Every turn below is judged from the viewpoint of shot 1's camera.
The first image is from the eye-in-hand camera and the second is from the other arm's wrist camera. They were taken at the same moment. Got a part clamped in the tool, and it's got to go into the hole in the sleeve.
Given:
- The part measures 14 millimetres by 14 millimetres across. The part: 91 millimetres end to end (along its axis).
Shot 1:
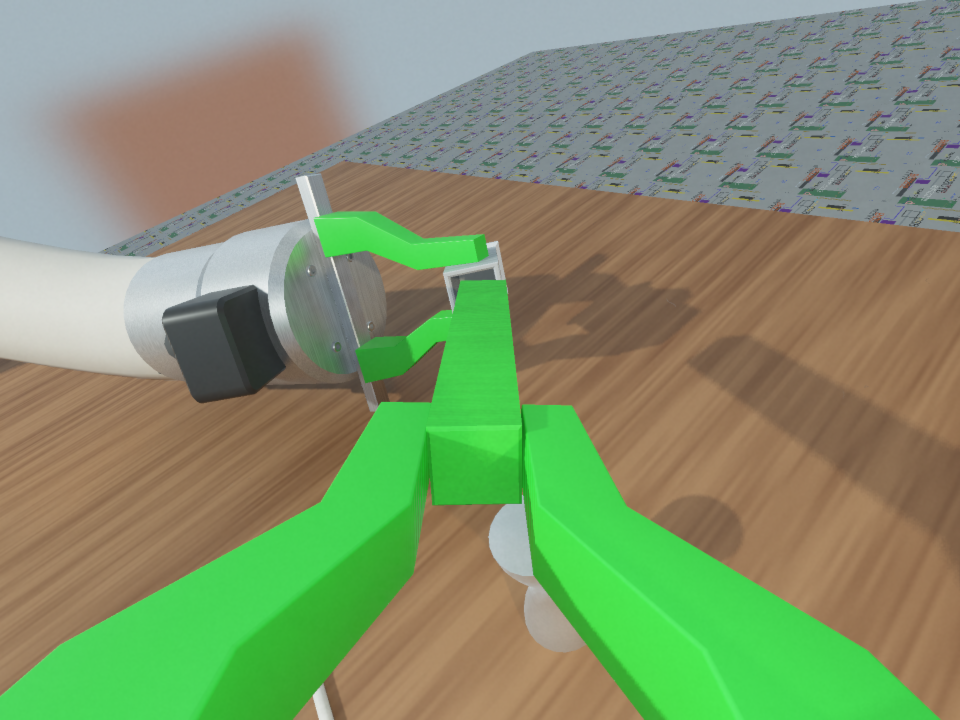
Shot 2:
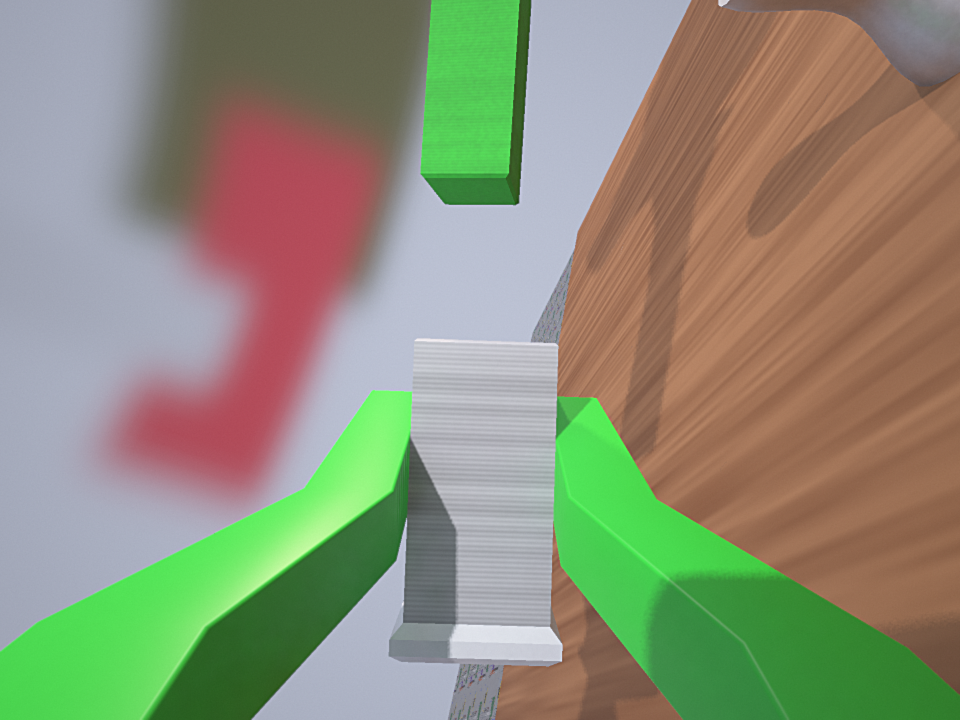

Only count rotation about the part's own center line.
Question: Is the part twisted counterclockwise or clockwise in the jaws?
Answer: counterclockwise
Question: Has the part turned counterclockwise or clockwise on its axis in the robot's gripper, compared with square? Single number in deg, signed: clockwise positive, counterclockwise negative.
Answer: -3.0
